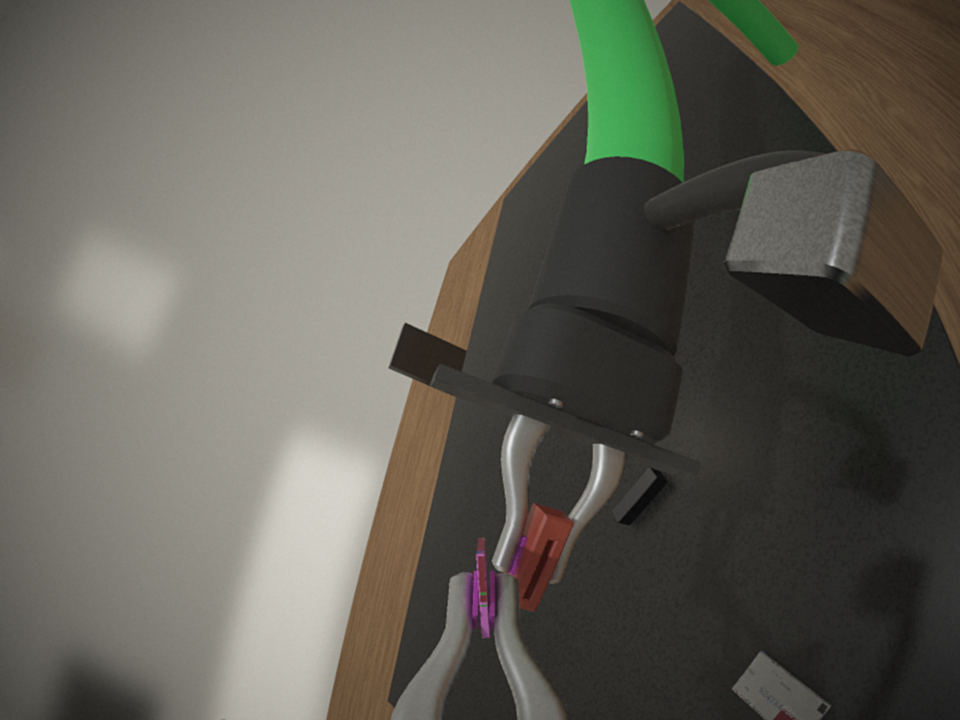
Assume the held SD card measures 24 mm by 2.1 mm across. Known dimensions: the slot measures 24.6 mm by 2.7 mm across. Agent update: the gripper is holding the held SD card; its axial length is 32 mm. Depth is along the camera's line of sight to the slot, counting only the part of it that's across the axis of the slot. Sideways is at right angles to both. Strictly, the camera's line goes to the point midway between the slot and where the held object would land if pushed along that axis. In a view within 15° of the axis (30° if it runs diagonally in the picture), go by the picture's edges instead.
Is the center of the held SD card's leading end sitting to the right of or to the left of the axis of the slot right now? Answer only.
left
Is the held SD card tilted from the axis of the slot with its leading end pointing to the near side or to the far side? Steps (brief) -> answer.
Leading end at [483, 571]
30 mm back along its center line: [483, 595]
If it were straight, that would be at [501, 615]
The difference has a component of 23.6 px to the near side
At about 3.05 px/mm, that's 23.6 / 3.05 = 7.7 mm
Its back end leans asin(7.7 / 30) = 15° that way, so its leading end points to the far side
Final answer: far side
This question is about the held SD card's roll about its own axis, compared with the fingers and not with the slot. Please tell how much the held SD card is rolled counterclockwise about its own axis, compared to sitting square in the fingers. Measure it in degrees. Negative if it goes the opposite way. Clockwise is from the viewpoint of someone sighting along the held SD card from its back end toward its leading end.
5
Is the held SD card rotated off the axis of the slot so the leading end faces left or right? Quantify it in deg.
right, 3°
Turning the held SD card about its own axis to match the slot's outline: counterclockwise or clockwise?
clockwise
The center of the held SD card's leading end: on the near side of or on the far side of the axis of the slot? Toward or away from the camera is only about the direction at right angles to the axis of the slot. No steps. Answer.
near side
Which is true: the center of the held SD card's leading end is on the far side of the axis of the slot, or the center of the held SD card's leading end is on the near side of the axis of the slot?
near side
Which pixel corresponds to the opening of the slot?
[539, 571]
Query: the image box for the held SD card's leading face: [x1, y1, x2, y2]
[478, 537, 489, 604]
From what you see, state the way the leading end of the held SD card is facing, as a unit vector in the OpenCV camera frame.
[0.01, 0.26, 0.96]
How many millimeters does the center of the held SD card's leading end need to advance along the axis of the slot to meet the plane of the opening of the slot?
4.2 mm
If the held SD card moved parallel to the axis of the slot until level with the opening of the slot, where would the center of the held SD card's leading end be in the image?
[481, 566]
